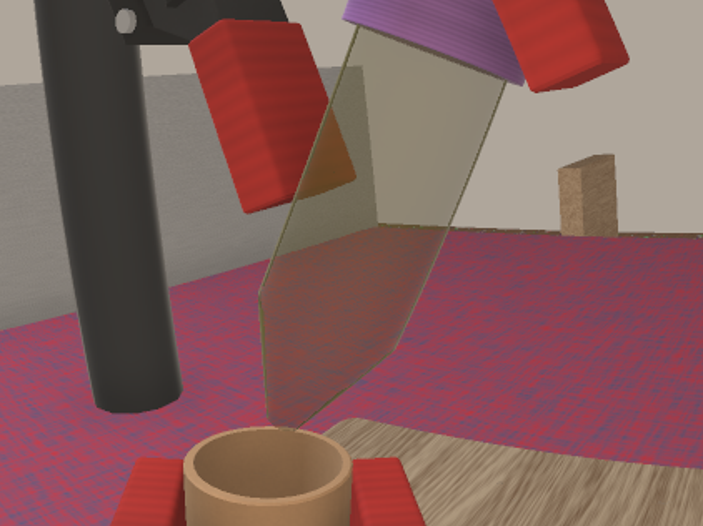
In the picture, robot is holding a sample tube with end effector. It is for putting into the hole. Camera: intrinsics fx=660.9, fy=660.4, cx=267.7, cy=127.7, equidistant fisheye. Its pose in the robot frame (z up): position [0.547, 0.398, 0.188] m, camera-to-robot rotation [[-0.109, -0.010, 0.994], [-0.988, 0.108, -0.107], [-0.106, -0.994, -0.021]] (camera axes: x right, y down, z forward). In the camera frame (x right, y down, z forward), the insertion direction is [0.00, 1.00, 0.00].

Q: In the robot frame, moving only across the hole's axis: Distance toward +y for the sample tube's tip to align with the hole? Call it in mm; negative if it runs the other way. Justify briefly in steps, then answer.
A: Move to the right ≈ -2.6 mm, along [-0.12, -0.99, -0.11]
Move away from the viewer ≈ -3.1 mm, along [0.99, -0.12, -0.03]
y: -2.6 × -0.99 + -3.1 × -0.12 = 2.9 mm
=> +2.9
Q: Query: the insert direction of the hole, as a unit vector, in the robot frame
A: [-0.01, 0.11, -0.99]
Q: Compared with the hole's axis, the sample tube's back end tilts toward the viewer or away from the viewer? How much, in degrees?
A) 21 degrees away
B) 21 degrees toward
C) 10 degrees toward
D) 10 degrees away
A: C
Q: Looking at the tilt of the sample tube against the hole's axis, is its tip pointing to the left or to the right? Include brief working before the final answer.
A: Tip at (283, 420)
50 mm back along its center line: (391, 162)
If it were straight, that would be at (284, 139)
The difference has a component of 102.7 px to the right
At about 6.22 px/mm, that's 102.7 / 6.22 = 16.5 mm
Its back end leans asin(16.5 / 50) = 19° that way, so its tip points to the left
=> Left
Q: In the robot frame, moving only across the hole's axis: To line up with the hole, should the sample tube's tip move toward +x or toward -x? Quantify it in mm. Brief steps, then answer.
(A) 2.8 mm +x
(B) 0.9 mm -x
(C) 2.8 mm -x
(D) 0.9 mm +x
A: Move to the right ≈ -2.6 mm, along [-0.12, -0.99, -0.11]
Move away from the viewer ≈ -3.1 mm, along [0.99, -0.12, -0.03]
x: -2.6 × -0.12 + -3.1 × 0.99 = -2.8 mm
=> C
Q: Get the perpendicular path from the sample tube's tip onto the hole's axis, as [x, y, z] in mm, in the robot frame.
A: [-2.8, 3.0, 0.4]
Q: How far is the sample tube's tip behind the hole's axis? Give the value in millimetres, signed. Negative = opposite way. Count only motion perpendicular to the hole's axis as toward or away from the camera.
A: +3.1
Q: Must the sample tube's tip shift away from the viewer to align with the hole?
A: No
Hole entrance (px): (268, 460)
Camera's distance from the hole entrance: 12.1 cm
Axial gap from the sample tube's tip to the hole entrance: 6.6 mm
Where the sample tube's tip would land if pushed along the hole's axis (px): (282, 452)
